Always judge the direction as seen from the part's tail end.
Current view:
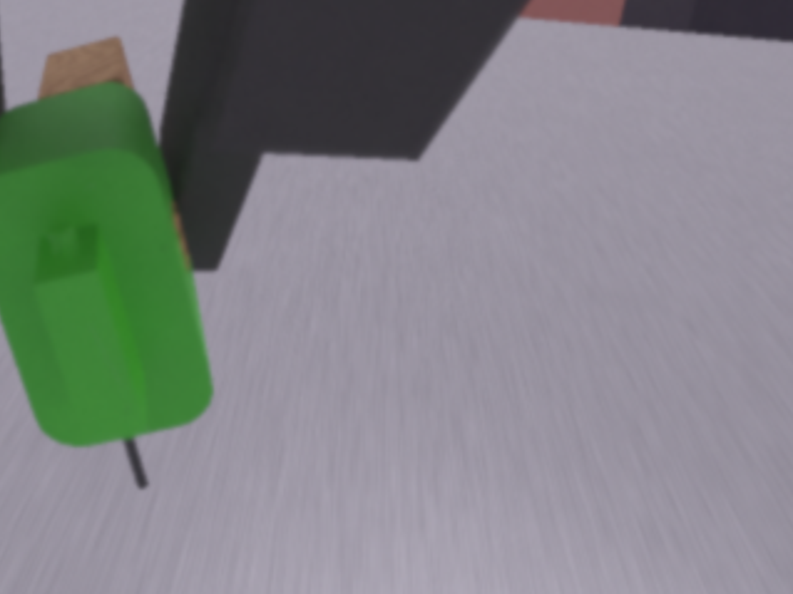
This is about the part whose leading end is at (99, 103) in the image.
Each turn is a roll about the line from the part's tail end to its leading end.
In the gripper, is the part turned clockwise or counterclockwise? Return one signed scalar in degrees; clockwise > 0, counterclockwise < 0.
-18
